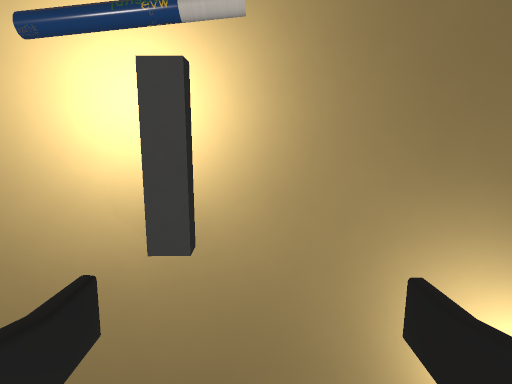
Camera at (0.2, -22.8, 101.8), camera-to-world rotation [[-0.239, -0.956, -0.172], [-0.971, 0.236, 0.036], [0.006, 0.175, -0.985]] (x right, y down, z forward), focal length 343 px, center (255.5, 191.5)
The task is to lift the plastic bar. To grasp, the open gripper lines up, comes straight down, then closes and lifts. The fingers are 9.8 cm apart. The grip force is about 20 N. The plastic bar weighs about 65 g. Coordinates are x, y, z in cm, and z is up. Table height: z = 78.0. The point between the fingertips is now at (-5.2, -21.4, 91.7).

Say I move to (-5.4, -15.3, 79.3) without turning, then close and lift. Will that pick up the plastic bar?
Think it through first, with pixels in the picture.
Open fingertips: (95, 238) and (239, 239)
Their height above the table: 1.3 cm
Way in: clear.
The fingers overlap it by 0.7 cm from their tips.
Width at the pads: 2.8 cm
Once gripped, the pads press on it head-on.
Weight: about 65 g
Center of mass: (168, 159), 5.5 cm horizontally from the middle of where it's gripped
The pads can hold that.
Answer: Yes

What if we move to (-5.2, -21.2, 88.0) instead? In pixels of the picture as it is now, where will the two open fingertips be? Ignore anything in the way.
(132, 264) and (363, 266)

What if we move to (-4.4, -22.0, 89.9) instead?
(129, 257) and (398, 259)

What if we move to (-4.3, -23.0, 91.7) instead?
(137, 270) and (449, 272)

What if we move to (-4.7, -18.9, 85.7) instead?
(101, 246) and (301, 248)

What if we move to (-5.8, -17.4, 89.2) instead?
(34, 311) and (281, 313)

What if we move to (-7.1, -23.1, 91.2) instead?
(169, 338) and (456, 340)

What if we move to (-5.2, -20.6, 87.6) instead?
(123, 264) and (347, 265)
